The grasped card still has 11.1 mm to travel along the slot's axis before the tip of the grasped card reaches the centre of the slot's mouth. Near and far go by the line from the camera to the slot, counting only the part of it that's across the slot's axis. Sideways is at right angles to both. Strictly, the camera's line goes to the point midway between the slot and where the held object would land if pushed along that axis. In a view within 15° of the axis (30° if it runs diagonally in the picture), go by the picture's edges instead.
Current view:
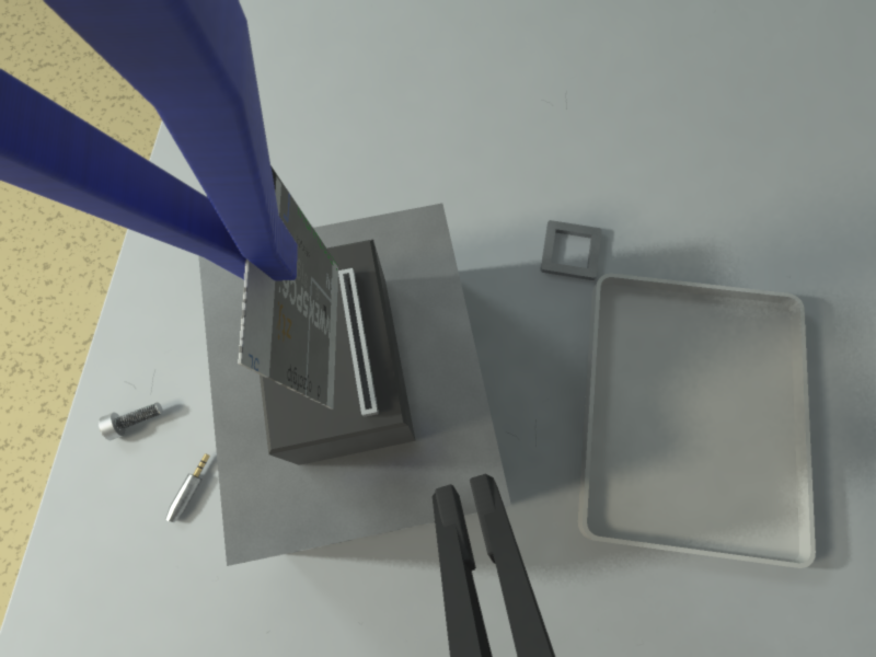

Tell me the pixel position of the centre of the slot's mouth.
(356, 338)
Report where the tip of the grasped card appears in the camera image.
(334, 335)
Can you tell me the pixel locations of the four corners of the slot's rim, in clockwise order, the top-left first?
(342, 273), (349, 272), (372, 408), (365, 410)
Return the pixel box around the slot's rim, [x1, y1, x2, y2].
[342, 272, 372, 410]
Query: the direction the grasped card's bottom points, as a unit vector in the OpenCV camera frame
[0.06, 0.25, 0.97]
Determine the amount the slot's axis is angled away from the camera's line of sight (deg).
19°
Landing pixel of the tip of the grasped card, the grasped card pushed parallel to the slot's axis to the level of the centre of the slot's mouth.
(340, 343)
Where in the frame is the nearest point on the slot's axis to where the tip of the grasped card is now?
(352, 330)
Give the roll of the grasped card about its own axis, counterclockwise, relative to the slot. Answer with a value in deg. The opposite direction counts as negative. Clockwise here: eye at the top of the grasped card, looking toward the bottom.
-11
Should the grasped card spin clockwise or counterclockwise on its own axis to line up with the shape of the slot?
counterclockwise
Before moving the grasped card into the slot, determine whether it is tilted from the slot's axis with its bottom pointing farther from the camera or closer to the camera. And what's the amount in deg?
farther, 1°
